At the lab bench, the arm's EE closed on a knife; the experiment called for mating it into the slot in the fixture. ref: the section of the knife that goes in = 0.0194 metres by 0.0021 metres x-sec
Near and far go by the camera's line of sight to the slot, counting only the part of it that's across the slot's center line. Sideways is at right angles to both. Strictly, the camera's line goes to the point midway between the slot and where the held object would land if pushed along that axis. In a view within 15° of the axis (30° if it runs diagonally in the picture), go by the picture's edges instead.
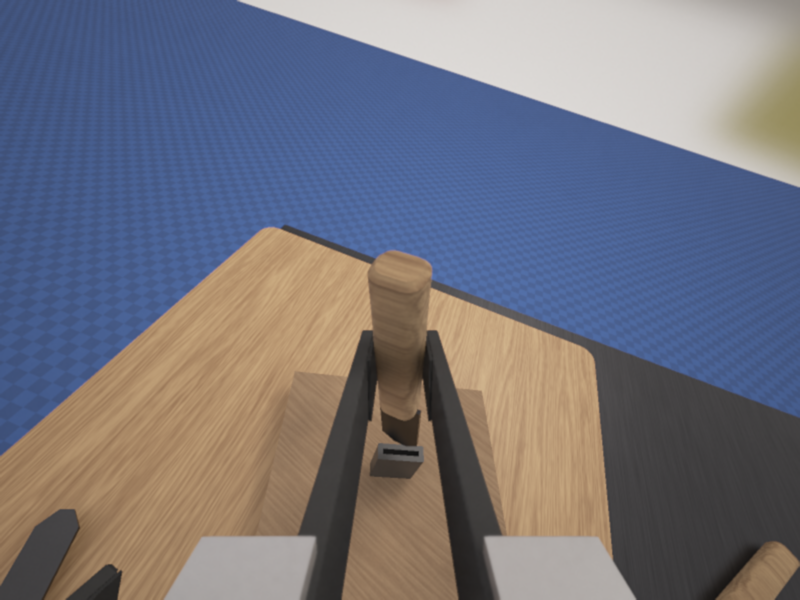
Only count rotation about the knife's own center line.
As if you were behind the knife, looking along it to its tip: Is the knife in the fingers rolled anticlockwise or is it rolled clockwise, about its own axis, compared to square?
clockwise
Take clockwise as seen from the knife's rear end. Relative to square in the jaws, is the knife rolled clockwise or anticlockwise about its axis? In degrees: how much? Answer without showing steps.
clockwise, 25 deg
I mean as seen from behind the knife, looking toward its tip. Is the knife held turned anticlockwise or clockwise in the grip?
clockwise
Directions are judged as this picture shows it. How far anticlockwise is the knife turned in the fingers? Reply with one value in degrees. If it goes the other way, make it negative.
-25
